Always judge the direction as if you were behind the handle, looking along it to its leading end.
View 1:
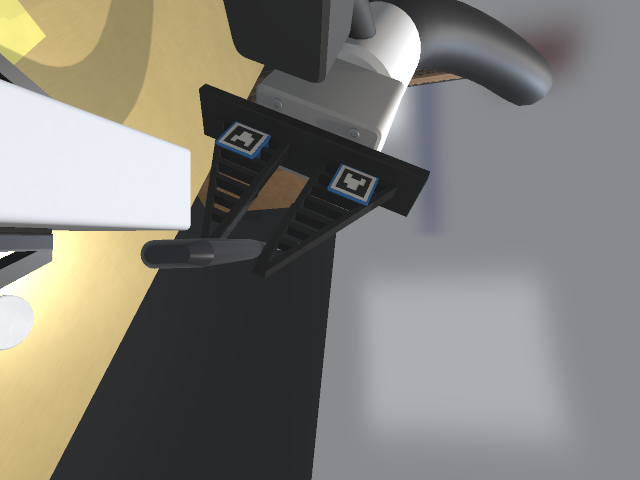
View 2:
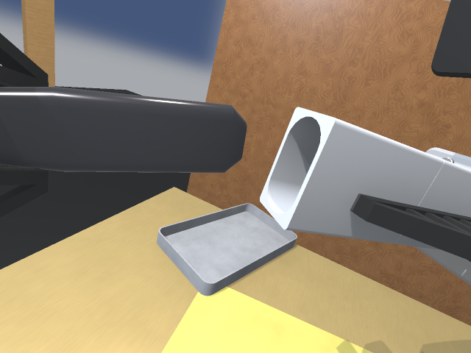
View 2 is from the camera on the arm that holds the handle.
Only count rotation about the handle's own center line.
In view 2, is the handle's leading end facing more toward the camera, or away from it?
Away
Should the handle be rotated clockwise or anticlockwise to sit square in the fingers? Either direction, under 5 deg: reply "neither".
Anticlockwise
